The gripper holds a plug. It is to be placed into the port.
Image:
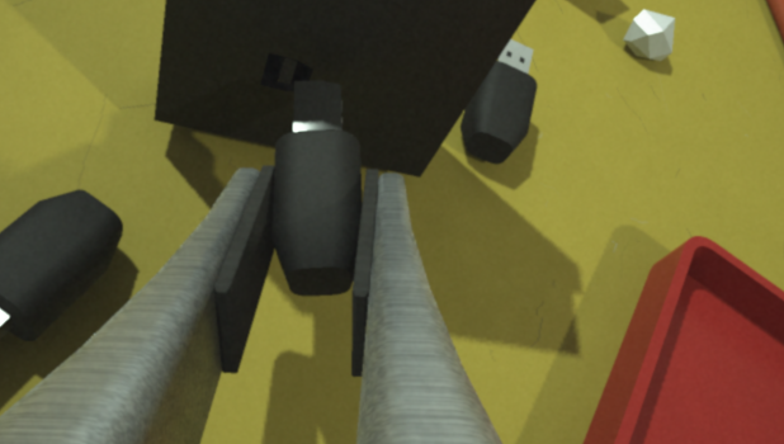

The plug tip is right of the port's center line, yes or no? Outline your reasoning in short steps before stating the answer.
Tip at [319, 95], port at [287, 74]
Gap along the axis ≈ 5.9 mm
Pushed straight in, it lands at [322, 68]
Its miss has a component of 34.0 px right
Scale that way ≈ 5.92 px/mm
Offset = 34.0 / 5.92 = 5.7 mm
=> Yes
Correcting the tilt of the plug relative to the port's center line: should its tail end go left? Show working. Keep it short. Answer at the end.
Tip at [319, 95]
30 mm back along its center line: [319, 259]
If it were straight, that would be at [299, 256]
The difference has a component of 20.1 px right
At about 7.08 px/mm, that's 20.1 / 7.08 = 2.8 mm
Its tail end leans asin(2.8 / 30) = 5° that way, so its tip points left
=> Yes
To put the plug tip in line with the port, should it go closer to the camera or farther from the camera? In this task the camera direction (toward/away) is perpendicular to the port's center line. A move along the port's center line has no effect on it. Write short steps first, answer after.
Tip at [319, 95], port at [287, 74]
Gap along the axis ≈ 5.9 mm
Pushed straight in, it lands at [322, 68]
Its miss has a component of 11.7 px closer to the camera
Scale that way ≈ 3.91 px/mm
Offset = 11.7 / 3.91 = 3.0 mm
=> Farther
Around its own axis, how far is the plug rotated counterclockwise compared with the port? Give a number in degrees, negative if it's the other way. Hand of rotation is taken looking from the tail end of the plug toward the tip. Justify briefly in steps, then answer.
Across its tip, its midline runs from [296, 95] to [341, 94]
Matched to the port, that would run from [297, 91] to [340, 98]
So it's rolled about 17° counterclockwise
=> 17
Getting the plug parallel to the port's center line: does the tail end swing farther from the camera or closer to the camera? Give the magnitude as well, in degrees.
Closer, 1°
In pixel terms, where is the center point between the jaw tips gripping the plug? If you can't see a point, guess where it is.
[321, 203]
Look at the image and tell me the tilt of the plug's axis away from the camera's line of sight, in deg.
51°
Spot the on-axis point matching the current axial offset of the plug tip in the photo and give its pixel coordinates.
[282, 101]
